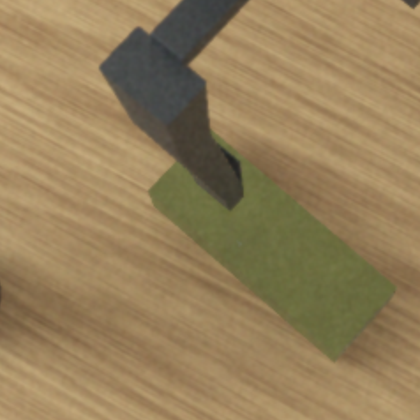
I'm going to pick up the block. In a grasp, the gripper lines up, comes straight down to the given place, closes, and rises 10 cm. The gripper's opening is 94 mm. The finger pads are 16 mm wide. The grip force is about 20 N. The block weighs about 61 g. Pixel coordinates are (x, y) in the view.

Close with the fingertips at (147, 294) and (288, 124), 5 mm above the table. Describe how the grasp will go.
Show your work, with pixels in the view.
Way in: clear.
The fingers overlap it by 13 mm from their tips.
Width at the pads: 36 mm
Once gripped, the pads press on it head-on.
Weight: about 61 g
Center of mass: (271, 245), 28 mm horizontally from the middle of where it's gripped
The pads can hold that.
Answer: It's held firmly, and lifts cleanly.
